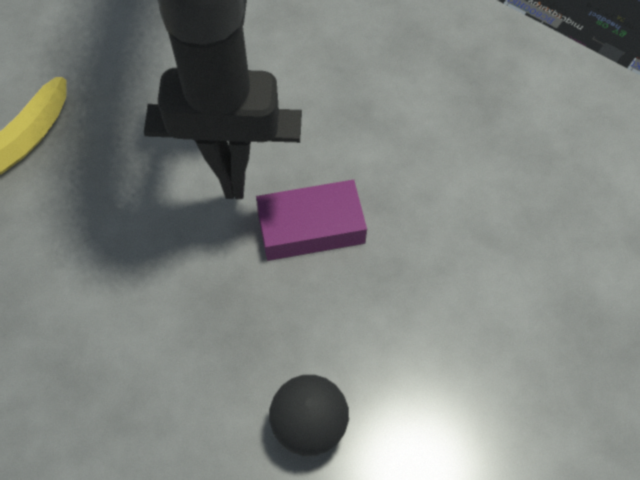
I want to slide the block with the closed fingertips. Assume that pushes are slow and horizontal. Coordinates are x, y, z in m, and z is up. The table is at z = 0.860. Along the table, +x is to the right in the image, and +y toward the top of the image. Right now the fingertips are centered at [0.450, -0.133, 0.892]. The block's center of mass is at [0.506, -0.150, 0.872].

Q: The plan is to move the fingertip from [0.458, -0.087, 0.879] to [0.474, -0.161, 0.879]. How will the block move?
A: It slides, and turns counterclockwise by about 40° (seen from above).
